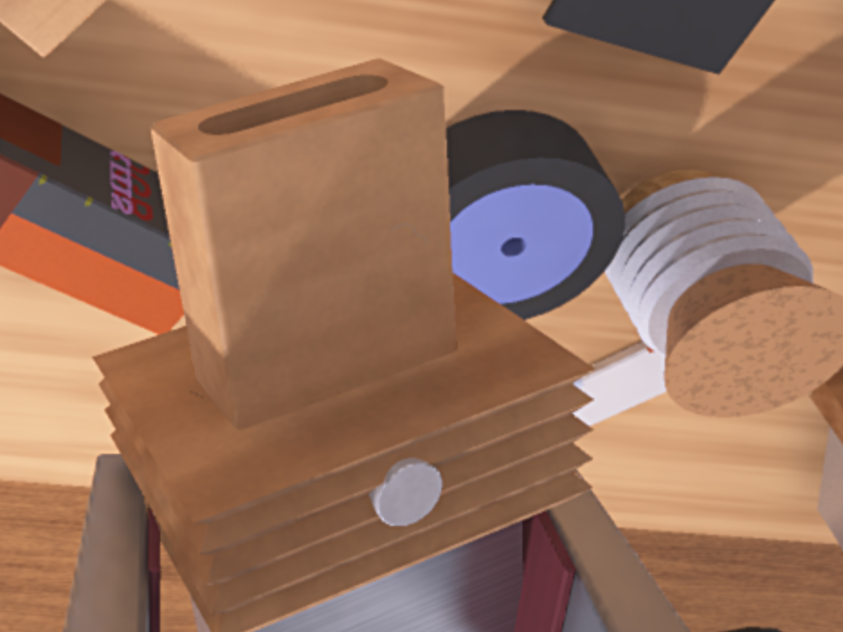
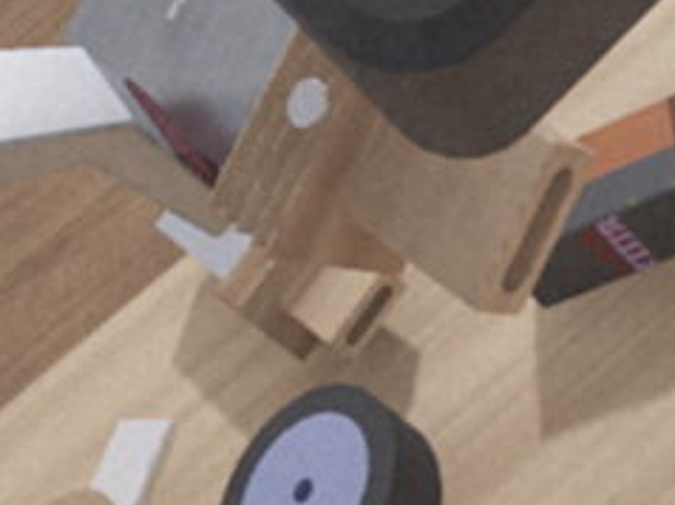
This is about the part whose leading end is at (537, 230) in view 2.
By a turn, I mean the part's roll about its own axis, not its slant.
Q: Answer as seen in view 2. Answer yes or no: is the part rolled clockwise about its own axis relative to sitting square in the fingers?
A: No
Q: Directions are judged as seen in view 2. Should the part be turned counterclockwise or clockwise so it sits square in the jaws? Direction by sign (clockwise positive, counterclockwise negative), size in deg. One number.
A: +20
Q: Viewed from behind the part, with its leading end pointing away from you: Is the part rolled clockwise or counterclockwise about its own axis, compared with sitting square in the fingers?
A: Clockwise
